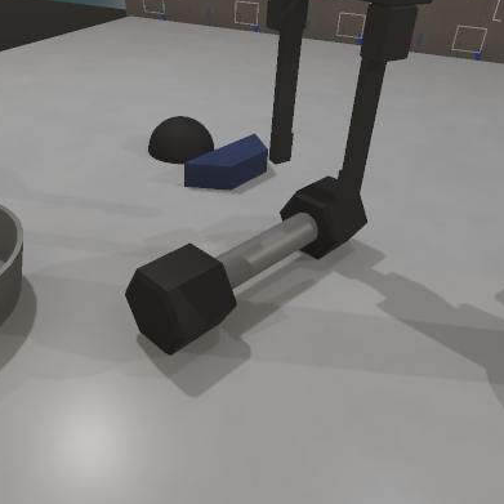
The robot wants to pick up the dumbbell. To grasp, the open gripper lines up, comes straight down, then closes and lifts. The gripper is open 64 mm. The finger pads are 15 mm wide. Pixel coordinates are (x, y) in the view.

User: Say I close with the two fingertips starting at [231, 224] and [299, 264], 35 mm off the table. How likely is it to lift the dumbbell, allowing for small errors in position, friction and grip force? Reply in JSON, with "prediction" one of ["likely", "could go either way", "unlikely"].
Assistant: {"prediction": "unlikely"}
